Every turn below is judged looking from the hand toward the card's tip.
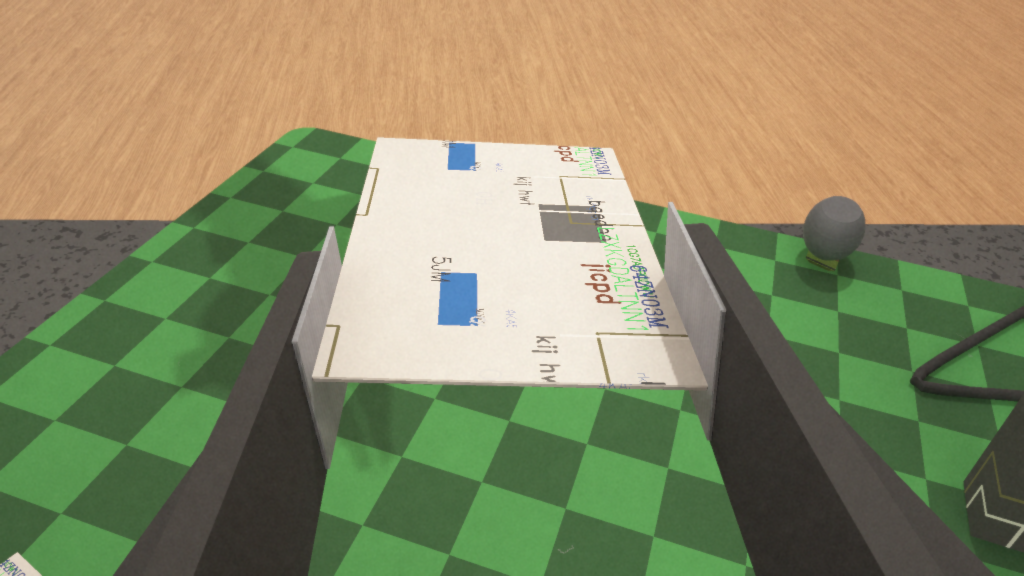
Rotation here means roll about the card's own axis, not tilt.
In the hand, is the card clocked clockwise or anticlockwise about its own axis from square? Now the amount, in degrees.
Clockwise, 7°

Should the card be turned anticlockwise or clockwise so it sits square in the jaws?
Anticlockwise
